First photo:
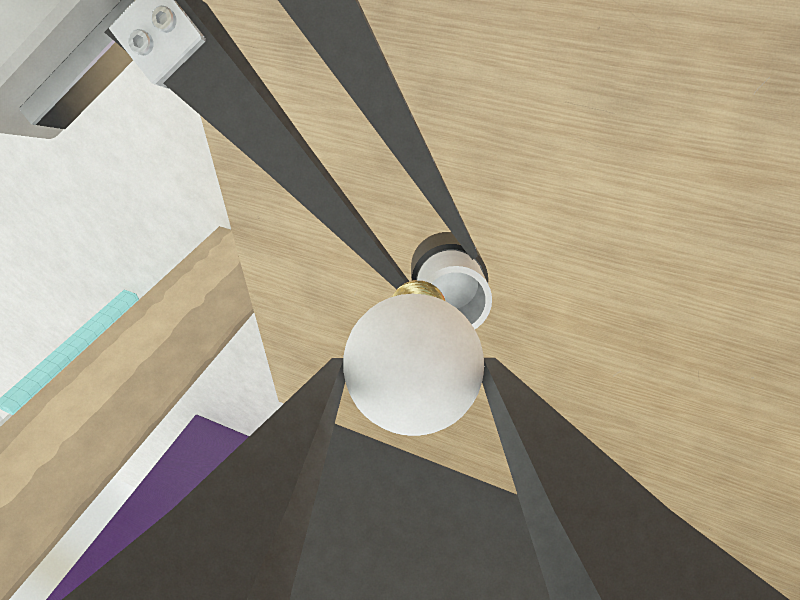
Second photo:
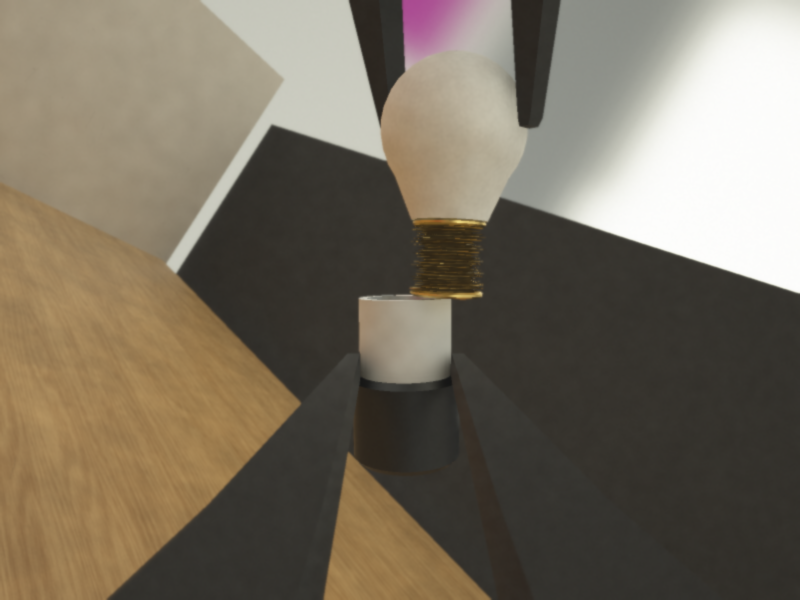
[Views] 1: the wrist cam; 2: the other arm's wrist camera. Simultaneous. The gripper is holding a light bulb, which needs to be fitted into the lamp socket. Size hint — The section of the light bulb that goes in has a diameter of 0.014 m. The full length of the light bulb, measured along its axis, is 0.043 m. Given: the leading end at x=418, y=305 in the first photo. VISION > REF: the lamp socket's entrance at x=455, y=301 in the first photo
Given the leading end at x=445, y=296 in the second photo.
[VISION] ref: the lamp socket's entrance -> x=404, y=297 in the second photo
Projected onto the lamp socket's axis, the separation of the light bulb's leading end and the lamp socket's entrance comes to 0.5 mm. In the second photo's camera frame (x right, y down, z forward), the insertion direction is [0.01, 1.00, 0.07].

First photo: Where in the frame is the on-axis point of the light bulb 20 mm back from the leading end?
x=415, y=340

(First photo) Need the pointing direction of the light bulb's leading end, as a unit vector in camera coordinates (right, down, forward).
[0.06, -0.35, 0.93]

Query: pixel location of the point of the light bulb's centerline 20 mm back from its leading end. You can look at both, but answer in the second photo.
x=450, y=187

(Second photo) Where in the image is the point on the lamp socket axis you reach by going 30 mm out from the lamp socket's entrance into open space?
x=403, y=142

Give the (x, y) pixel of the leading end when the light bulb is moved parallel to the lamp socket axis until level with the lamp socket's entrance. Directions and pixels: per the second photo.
x=445, y=298

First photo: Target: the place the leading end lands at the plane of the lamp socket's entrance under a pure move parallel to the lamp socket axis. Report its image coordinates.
x=418, y=305

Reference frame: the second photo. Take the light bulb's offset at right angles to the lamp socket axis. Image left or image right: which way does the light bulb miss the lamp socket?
Image right

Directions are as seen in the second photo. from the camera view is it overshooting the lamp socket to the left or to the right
to the right

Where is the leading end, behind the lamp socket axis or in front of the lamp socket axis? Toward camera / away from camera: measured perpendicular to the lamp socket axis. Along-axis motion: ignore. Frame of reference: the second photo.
In front

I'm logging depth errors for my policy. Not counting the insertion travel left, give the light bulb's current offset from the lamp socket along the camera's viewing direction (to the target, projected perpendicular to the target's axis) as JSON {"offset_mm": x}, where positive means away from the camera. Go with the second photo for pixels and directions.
{"offset_mm": -4.4}

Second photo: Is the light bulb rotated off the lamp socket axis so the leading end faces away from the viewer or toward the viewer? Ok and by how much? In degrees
Away, 1°

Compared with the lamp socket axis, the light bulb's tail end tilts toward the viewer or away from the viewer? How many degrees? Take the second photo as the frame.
Toward, 1°

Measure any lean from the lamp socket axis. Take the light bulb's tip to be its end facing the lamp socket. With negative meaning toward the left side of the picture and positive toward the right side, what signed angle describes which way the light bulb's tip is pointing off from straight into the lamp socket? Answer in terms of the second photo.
-3°

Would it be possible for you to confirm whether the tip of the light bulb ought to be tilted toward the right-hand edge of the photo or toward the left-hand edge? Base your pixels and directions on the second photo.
It ought to be tilted toward the right-hand edge.
